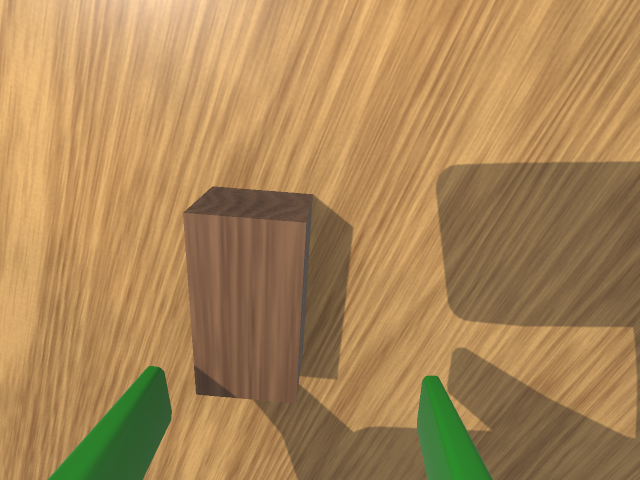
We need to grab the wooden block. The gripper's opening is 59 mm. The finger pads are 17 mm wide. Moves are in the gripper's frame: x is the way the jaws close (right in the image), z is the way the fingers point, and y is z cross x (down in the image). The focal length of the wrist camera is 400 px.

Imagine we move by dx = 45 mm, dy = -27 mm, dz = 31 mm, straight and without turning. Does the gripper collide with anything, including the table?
Yes.

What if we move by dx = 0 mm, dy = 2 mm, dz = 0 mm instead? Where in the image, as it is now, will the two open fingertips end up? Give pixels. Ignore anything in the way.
(169, 399) and (418, 408)
